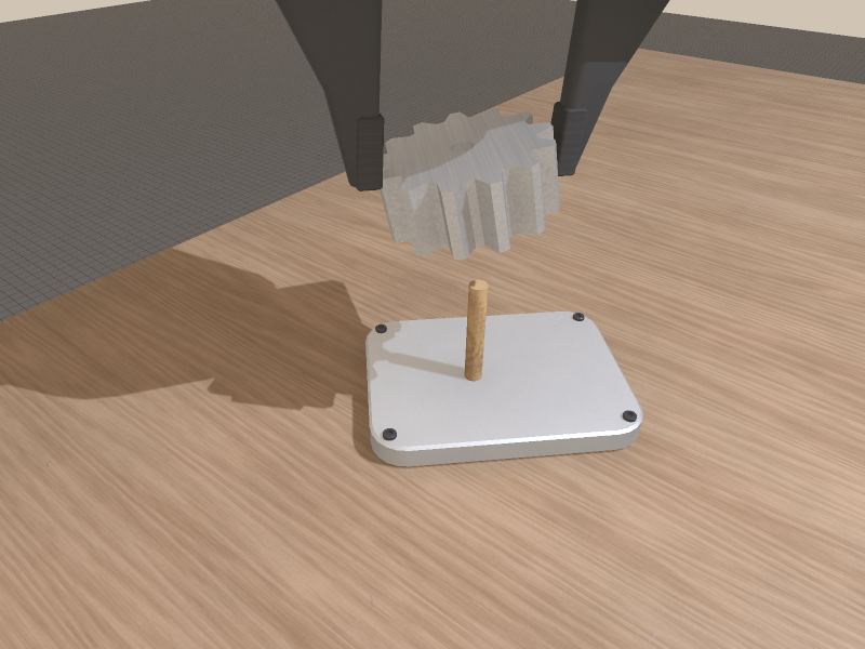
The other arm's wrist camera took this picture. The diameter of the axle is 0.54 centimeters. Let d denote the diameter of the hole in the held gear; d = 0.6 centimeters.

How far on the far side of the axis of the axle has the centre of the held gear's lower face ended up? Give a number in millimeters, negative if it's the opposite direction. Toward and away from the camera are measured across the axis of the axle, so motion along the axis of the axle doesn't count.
1
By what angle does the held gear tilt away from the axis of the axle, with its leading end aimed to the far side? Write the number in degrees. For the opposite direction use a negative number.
4
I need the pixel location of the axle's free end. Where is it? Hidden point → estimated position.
(478, 284)
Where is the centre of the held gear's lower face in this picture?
(472, 210)
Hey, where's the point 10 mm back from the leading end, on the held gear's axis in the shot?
(466, 175)
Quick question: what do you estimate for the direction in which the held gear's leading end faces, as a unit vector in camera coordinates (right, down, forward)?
[0.18, 0.75, 0.63]
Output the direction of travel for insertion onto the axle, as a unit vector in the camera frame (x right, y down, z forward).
[-0.01, 0.80, 0.60]
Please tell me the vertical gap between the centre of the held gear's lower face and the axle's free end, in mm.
22
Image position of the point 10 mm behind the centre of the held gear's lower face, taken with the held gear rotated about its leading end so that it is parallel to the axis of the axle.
(474, 173)
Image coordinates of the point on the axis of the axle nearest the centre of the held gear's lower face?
(482, 211)
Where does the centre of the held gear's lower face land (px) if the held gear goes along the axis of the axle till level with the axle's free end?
(469, 283)
